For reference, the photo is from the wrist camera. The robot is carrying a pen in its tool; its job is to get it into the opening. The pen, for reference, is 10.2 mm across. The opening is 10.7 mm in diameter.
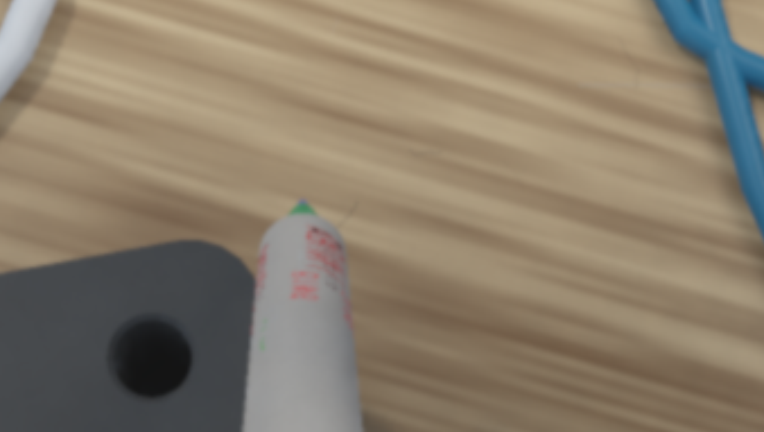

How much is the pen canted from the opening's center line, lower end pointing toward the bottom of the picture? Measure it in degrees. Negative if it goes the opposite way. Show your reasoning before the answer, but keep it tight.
Lower end at (302, 203)
50 mm back along its center line: (302, 330)
If it were straight, that would be at (303, 62)
The difference has a component of 248.2 px toward the bottom of the picture
At about 9.74 px/mm, that's 248.2 / 9.74 = 25.5 mm
Its top leans asin(25.5 / 50) = 31° that way, so its lower end points toward the top of the picture
So: -31

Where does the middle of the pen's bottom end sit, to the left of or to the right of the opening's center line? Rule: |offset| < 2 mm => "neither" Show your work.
Lower end at (302, 203), opening at (152, 357)
Gap along the axis ≈ 9.0 mm
Pushed straight in, it lands at (302, 221)
Its miss has a component of 149.8 px to the right
Scale that way ≈ 7.36 px/mm
Offset = 149.8 / 7.36 = 20.4 mm
So: Right

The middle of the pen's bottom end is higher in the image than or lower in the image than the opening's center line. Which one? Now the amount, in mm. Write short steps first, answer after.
Lower end at (302, 203), opening at (152, 357)
Gap along the axis ≈ 9.0 mm
Pushed straight in, it lands at (302, 221)
Its miss has a component of 136.2 px toward the top of the picture
Scale that way ≈ 7.21 px/mm
Offset = 136.2 / 7.21 = 18.9 mm
So: Higher, 18.9 mm

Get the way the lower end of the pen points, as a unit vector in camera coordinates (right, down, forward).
[0.00, -0.39, 0.92]

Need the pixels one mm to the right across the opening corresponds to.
7.4

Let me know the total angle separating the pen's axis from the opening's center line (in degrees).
31 degrees
